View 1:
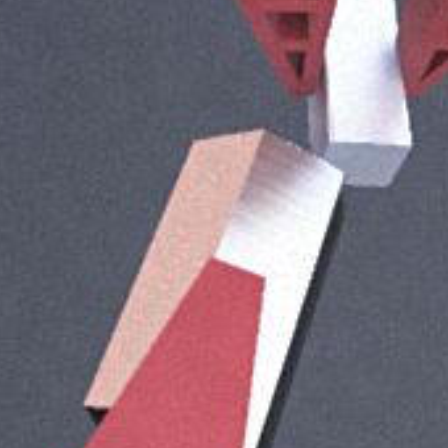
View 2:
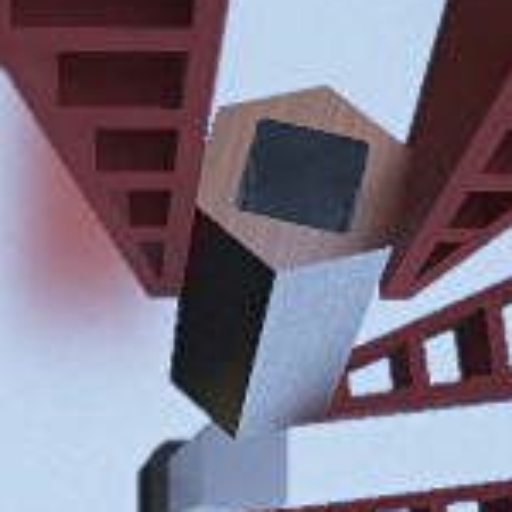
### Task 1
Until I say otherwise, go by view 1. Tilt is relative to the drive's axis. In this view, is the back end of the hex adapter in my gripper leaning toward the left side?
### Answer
Yes
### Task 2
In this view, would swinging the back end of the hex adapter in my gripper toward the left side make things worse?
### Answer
Yes
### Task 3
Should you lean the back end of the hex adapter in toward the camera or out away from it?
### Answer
away
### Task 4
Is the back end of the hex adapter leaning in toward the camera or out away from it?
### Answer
toward
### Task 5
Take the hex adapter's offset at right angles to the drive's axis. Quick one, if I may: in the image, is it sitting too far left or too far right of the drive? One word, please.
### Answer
left
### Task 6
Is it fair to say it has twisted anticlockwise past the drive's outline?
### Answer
No
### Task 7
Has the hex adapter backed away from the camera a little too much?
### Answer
No
